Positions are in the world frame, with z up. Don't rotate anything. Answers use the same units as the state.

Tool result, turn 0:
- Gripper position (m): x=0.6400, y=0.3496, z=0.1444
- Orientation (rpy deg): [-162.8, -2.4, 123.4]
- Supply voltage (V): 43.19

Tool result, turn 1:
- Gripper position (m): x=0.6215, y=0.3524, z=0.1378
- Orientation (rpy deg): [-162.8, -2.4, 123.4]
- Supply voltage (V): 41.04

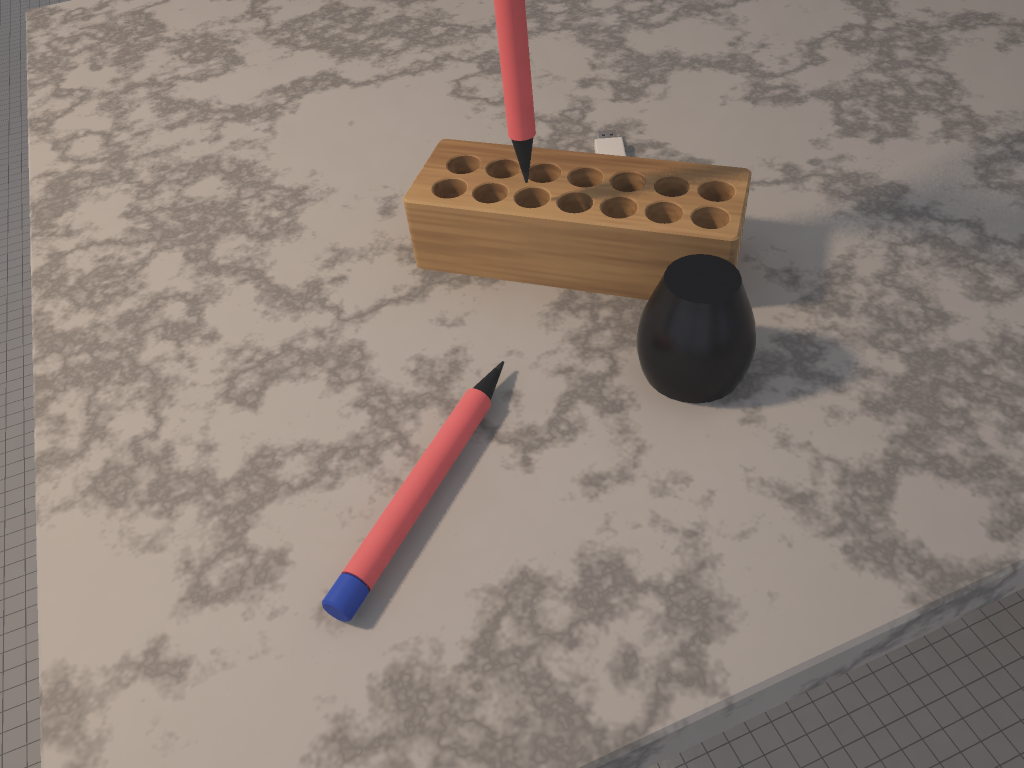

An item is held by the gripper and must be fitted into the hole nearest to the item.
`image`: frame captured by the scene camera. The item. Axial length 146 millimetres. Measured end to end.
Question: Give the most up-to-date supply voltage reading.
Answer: 41.04 V
